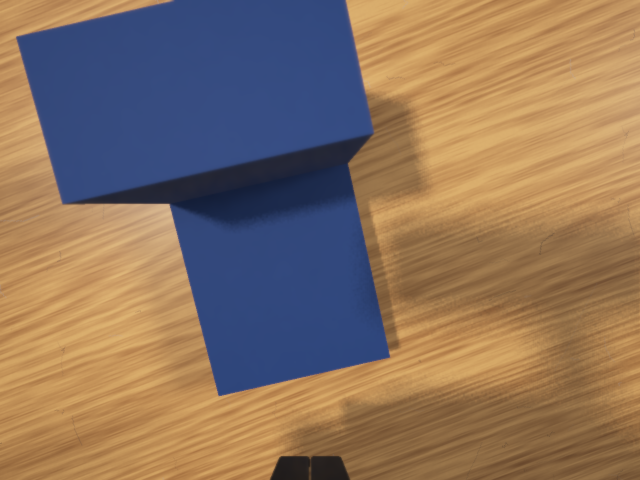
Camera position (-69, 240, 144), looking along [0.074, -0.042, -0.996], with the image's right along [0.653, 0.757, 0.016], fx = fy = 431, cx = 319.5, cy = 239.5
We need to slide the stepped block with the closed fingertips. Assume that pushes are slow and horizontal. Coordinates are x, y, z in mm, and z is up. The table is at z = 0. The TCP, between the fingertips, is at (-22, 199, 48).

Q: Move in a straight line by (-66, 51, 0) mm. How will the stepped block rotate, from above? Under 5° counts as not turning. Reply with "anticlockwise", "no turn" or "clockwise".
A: anticlockwise

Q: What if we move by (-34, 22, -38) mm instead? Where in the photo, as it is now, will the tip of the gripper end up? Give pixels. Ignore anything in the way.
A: (292, 271)
